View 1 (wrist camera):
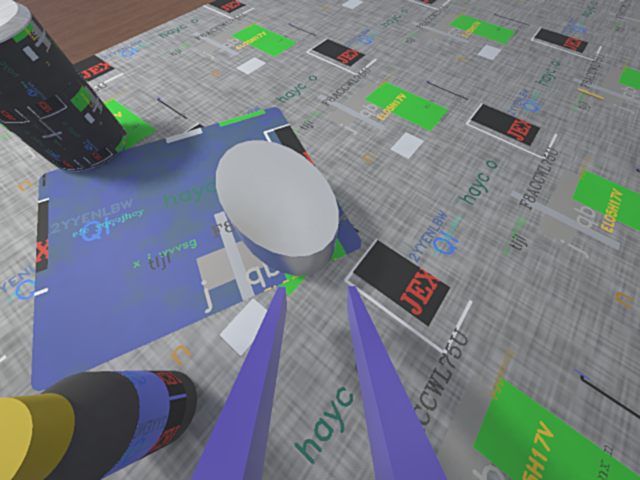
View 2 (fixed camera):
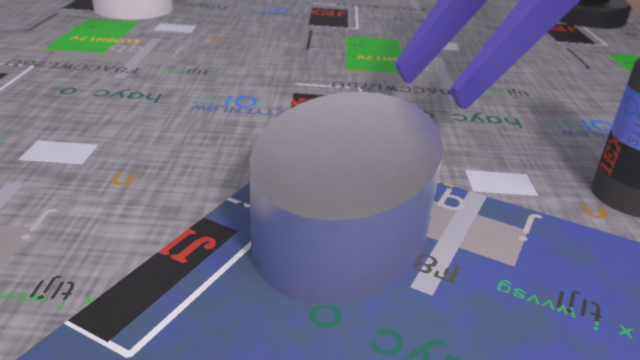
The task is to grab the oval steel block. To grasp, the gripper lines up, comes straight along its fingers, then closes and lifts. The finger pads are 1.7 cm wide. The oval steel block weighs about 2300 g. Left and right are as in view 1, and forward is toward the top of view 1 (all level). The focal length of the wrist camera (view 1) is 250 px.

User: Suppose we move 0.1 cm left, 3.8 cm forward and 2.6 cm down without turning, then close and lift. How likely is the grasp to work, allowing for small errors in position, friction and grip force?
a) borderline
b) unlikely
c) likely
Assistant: b

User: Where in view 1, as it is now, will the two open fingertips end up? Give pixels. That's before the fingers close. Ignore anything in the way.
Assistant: (291, 256) and (339, 256)

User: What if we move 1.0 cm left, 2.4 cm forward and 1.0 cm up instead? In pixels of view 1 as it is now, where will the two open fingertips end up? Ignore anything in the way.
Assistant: (271, 255) and (331, 254)

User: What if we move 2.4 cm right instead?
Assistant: (324, 296) and (384, 296)
